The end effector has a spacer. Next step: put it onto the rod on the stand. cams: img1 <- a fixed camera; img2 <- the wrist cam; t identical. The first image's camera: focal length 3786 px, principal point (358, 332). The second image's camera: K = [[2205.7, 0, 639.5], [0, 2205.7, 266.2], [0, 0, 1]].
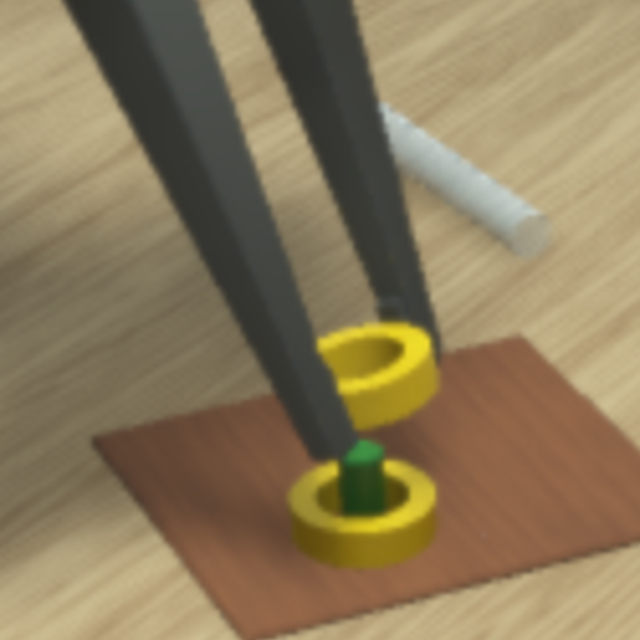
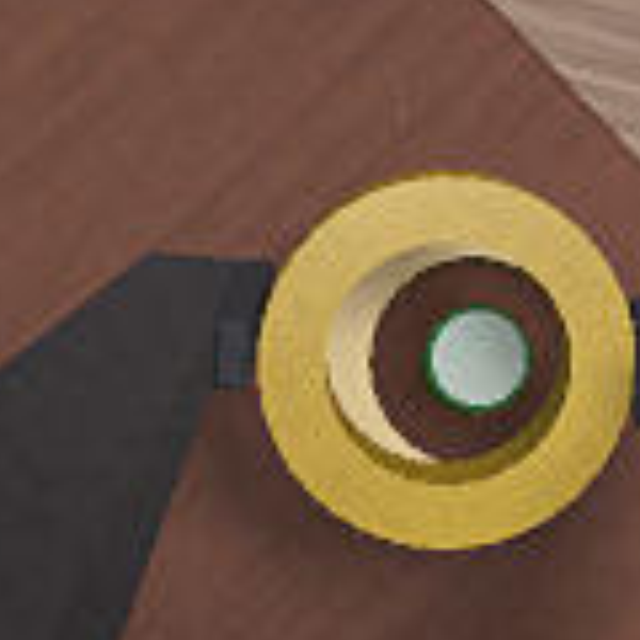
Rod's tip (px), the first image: (360, 451)
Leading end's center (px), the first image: (367, 397)
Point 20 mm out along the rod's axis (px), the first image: (356, 354)
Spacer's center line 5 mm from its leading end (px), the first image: (361, 372)
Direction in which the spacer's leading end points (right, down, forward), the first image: [0.22, 0.88, 0.41]
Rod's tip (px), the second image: (479, 358)
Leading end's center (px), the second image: (444, 347)
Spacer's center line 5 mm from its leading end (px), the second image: (447, 358)
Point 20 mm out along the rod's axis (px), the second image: (491, 349)
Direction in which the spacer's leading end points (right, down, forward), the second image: [-0.13, -0.12, 0.98]
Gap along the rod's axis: 9.7 mm
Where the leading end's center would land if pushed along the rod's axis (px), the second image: (440, 351)
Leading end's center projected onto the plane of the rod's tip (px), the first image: (369, 443)
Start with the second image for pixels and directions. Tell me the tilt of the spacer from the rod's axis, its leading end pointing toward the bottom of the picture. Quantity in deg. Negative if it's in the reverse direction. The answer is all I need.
-11
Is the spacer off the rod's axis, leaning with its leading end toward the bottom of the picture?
No
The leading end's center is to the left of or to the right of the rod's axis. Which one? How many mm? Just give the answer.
3.1 mm left
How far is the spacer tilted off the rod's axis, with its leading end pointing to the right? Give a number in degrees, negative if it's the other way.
-1
